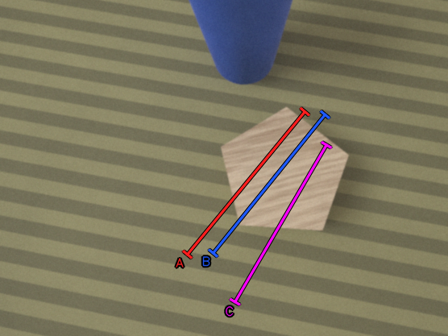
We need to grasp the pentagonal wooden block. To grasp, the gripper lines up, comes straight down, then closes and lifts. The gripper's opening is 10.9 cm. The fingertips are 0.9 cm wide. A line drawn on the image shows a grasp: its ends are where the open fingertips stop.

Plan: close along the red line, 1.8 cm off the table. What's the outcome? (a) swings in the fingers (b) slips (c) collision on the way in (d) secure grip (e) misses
d
